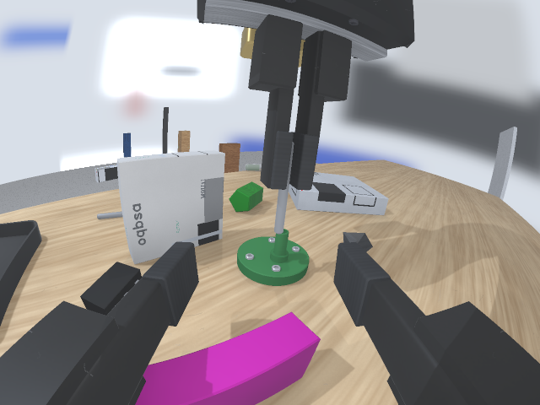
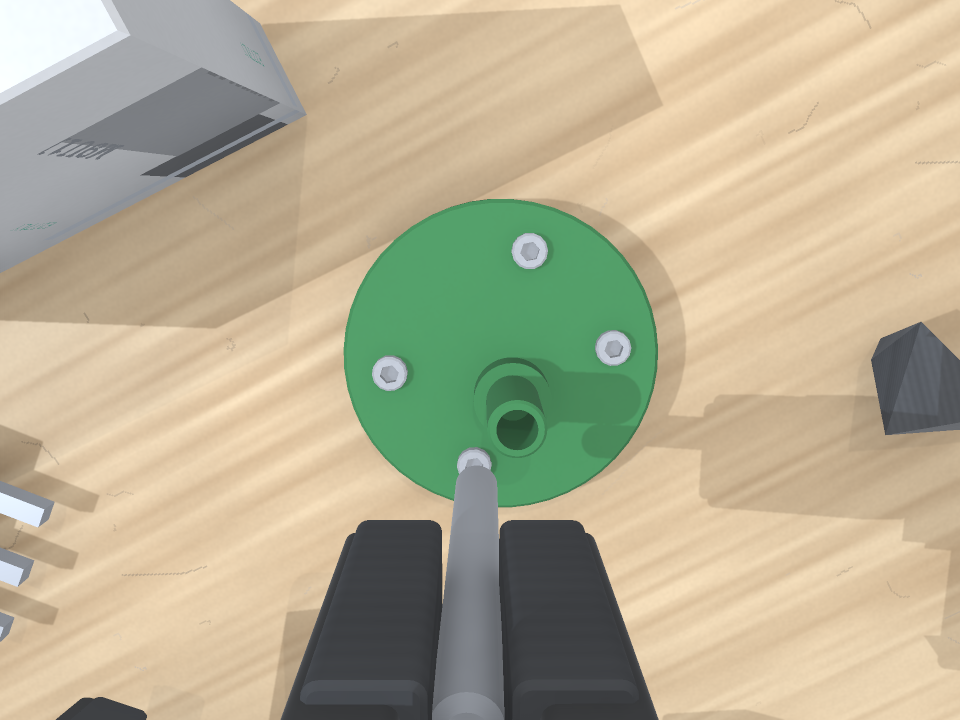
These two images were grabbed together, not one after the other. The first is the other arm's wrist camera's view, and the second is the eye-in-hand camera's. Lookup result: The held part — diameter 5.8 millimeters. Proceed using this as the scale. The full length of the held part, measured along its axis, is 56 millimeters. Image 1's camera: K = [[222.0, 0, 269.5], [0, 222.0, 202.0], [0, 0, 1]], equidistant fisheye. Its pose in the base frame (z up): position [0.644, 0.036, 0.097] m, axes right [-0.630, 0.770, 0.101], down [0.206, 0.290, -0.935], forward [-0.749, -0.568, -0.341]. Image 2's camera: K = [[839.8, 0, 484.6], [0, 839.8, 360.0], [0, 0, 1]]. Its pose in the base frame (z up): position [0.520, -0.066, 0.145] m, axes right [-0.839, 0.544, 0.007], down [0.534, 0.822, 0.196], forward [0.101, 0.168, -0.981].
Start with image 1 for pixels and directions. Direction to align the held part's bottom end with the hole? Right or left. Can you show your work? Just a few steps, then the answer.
Tip at [278, 232], hole at [282, 231]
Gap along the axis ≈ 2.8 mm
Pushed straight in, it lands at [277, 236]
Its miss has a component of 3.9 px left
Scale that way ≈ 1.56 px/mm
Offset = 3.9 / 1.56 = 2.5 mm
Answer: right
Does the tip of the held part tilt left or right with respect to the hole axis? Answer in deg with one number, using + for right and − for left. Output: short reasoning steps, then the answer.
Tip at [278, 232]
20 mm back along its center line: [282, 202]
If it were straight, that would be at [282, 202]
The difference has a component of 0.3 px left
At about 1.71 px/mm, that's 0.3 / 1.71 = 0.2 mm
Its tail end leans asin(0.2 / 20) = 1° that way, so its tip points right
Answer: +1
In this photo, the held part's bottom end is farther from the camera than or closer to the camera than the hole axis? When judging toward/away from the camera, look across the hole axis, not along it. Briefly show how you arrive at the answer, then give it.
Image 1: tip at [278, 232], hole at [282, 231]
Image 2: tip at [476, 482], hole at [517, 430]
Let g be the gap along the axis, d the offset away from image 1's camera, and s the offset to the right in image 1
s ≈ -2.5 mm
In image 1 it looks -1.4 mm out along the axis: 0.89 g + 0.45 d = -1.4
In image 2 it looks 6.4 mm out along the axis: 0.28 g - 0.8 d + 0.52 s = 6.4
Solving: g = 2.8 mm, d = -8.6 mm
Answer: closer
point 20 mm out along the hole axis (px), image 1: [286, 202]
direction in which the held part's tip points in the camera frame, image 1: [-0.09, 0.93, 0.34]
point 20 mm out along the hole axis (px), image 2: [524, 476]
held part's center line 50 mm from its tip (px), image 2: [468, 689]
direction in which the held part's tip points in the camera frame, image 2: [0.00, -0.20, 0.98]
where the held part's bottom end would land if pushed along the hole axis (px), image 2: [476, 476]
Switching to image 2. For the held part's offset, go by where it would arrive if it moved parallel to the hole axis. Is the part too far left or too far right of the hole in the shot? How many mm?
Left, 6.2 mm
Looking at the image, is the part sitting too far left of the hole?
Yes
